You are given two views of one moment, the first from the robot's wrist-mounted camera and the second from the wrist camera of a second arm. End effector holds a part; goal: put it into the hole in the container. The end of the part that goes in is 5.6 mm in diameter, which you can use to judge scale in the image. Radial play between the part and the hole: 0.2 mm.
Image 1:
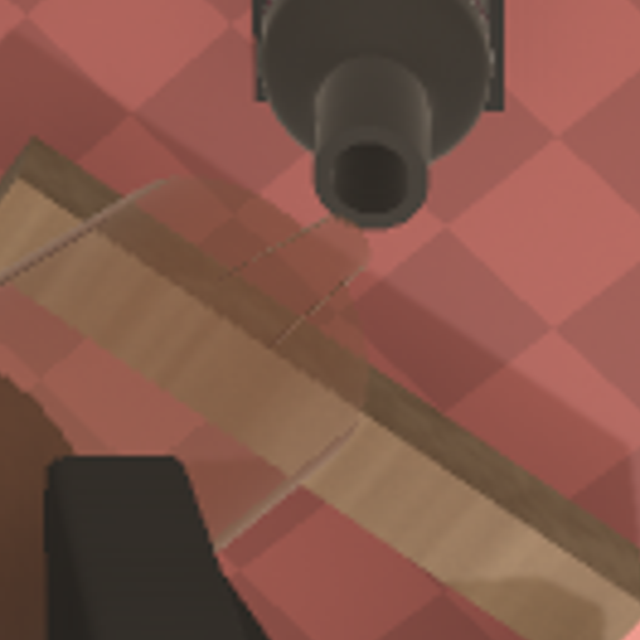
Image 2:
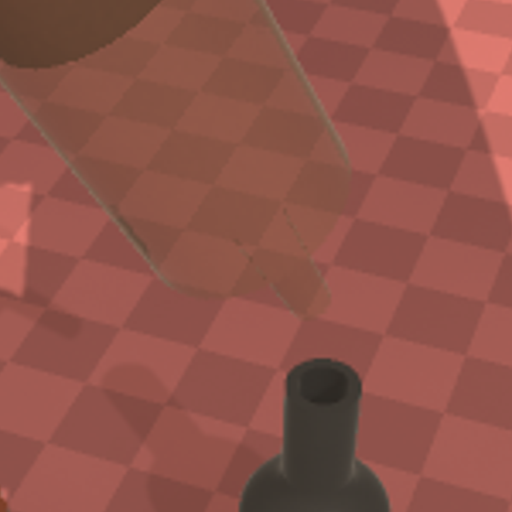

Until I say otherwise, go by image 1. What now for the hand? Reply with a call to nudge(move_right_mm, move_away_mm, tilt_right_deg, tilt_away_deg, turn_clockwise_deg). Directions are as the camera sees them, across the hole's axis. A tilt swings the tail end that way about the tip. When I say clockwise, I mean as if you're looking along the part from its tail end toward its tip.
nudge(1.8, 0.5, 27, 1, 0)
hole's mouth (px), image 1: x=370, y=178
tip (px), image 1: x=341, y=244
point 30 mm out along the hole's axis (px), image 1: x=363, y=378
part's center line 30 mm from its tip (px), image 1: x=105, y=410
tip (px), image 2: x=311, y=302
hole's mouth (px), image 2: x=323, y=385
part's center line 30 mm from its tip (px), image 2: x=174, y=99
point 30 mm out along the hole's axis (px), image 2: x=339, y=155
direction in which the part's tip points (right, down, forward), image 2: [0.43, 0.44, 0.79]
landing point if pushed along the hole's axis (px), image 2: x=306, y=387
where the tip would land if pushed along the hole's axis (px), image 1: x=345, y=170
